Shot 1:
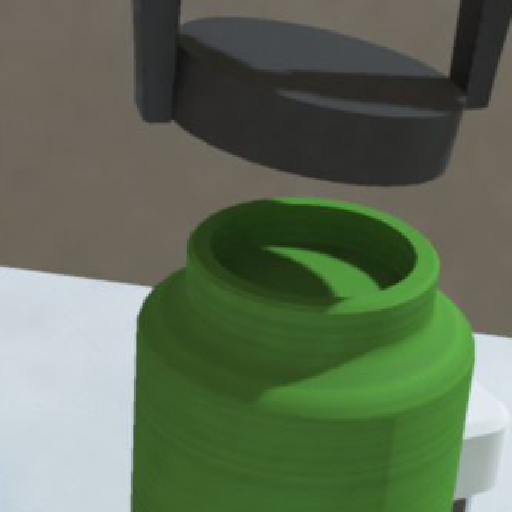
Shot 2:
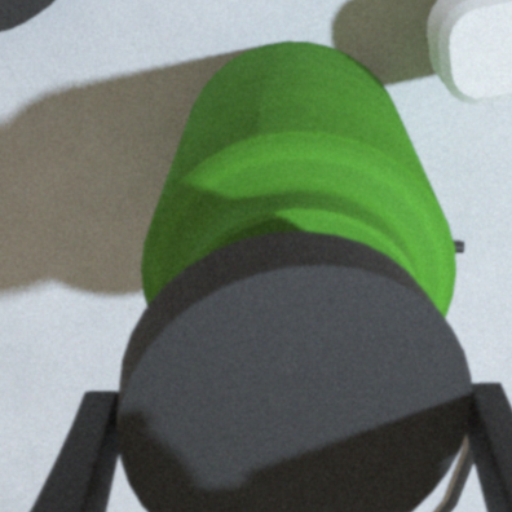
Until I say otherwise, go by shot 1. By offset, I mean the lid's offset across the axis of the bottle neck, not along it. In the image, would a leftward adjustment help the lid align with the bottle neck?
No
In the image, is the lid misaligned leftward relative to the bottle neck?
Yes
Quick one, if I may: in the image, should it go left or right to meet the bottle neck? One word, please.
right
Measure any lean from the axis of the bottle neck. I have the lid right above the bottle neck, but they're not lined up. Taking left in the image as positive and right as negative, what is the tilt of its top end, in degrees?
-8°
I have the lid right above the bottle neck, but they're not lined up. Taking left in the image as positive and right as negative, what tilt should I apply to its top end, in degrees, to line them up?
8°
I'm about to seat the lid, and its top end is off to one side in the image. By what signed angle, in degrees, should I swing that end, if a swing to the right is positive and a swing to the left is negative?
-8°
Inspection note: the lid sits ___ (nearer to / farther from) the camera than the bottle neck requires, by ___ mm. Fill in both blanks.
Farther from, 2.3 mm
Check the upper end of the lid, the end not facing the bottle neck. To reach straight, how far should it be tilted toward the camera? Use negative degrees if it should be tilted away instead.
5°
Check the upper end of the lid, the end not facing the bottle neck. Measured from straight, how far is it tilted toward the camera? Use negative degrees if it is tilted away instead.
-5°
